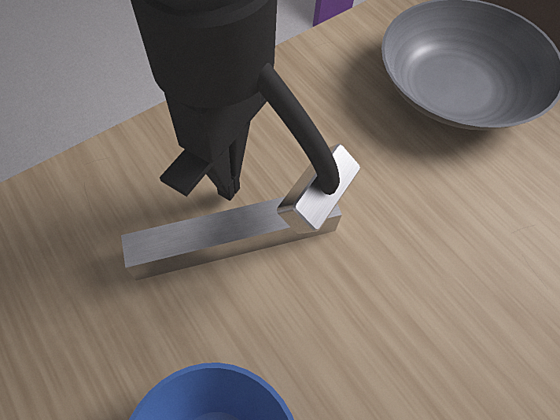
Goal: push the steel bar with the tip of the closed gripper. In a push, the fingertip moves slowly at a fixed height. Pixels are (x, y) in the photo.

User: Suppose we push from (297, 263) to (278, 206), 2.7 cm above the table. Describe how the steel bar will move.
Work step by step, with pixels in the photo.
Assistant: In the photo, it goes mostly up.
The center of mass is at (233, 232). Projected to the push's height, it's at (232, 227).
The push's line passes right of the center of mass.
Pushing up, right of the center of mass, turns it counterclockwise.
Answer: It slides, and turns counterclockwise by about 20° (seen from above).
